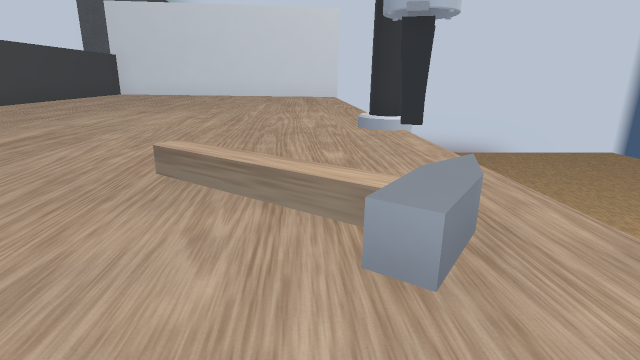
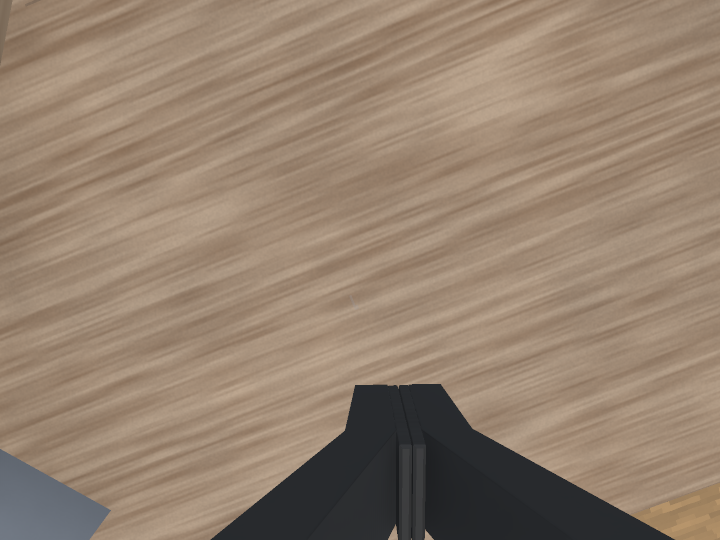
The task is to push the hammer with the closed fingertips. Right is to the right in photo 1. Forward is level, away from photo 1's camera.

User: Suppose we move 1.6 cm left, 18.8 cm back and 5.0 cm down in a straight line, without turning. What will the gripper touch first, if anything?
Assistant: The hammer
